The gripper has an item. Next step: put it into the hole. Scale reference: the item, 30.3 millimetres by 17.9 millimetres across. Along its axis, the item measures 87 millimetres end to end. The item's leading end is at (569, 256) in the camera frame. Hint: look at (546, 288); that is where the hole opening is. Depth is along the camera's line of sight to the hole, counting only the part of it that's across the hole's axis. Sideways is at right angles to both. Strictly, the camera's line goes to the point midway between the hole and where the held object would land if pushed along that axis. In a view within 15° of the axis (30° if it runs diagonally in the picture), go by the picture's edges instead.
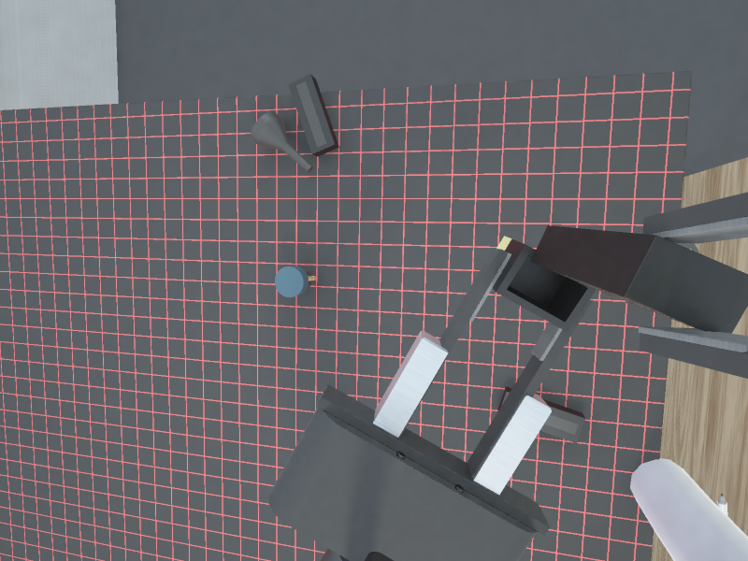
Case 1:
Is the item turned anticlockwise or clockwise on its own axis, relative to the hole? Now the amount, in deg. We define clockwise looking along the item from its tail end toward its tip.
Anticlockwise, 6°

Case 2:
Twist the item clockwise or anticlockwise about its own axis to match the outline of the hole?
Clockwise

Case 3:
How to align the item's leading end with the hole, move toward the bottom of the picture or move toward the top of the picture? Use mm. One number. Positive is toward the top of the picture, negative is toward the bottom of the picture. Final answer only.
-18

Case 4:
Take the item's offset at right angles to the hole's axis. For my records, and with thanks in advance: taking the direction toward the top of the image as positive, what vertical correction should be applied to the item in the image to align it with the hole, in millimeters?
-18 mm

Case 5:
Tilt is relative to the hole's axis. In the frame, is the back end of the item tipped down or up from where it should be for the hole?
up

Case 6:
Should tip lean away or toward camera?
away

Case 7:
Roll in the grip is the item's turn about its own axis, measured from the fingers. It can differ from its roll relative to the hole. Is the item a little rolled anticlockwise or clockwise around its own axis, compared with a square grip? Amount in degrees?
Clockwise, 21°

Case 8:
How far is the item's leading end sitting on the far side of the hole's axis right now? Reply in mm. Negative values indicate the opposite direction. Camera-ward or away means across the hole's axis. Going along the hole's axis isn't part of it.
1

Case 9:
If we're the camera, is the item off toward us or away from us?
away from us
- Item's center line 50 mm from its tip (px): (623, 270)
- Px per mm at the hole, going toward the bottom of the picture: 2.2
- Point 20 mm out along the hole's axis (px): (559, 297)
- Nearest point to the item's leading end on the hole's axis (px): (547, 289)
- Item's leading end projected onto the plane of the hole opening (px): (568, 256)
